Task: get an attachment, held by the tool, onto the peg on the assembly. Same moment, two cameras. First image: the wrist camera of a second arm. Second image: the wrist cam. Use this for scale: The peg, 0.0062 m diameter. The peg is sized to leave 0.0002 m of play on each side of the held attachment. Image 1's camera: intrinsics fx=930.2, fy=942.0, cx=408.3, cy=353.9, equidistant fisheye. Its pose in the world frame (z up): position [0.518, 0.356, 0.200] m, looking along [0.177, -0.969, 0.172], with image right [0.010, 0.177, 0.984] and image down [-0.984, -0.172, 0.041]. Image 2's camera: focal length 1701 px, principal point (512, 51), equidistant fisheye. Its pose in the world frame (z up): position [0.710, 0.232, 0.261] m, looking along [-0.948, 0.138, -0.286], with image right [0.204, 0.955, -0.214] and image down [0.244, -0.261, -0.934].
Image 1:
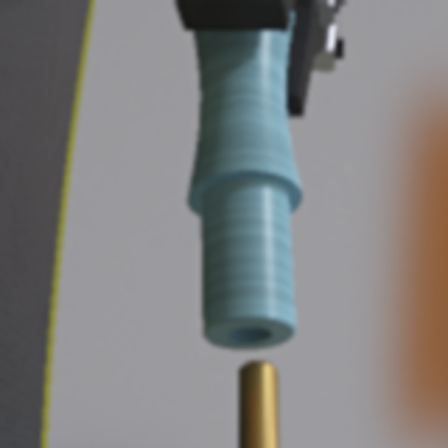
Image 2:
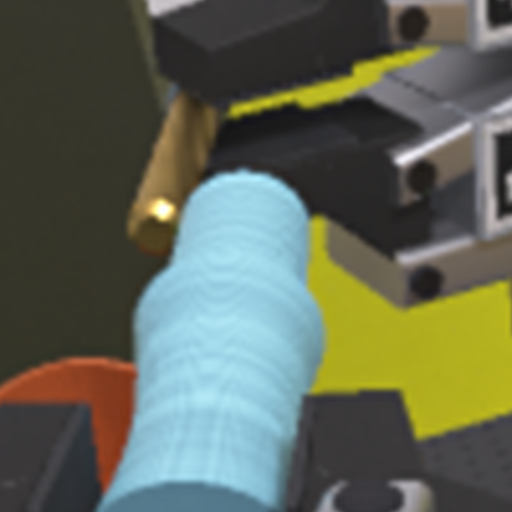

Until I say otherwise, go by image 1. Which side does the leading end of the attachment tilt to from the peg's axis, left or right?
right
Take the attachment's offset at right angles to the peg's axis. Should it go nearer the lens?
No
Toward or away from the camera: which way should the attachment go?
Away from the camera
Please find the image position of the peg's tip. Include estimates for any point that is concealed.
(257, 364)
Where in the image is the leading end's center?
(249, 335)
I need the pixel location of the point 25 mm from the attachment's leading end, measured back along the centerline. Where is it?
(244, 180)
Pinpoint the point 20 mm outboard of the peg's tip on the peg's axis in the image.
(258, 244)
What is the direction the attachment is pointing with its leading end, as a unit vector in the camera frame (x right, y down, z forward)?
[0.10, 0.95, -0.31]
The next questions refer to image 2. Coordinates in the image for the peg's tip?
(155, 233)
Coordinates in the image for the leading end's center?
(245, 230)
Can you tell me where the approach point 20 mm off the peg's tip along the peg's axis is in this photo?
(126, 321)
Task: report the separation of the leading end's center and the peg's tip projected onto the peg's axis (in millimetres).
1 mm
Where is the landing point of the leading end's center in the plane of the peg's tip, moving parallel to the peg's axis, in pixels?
(246, 226)
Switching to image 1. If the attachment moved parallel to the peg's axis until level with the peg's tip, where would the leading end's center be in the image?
(249, 342)
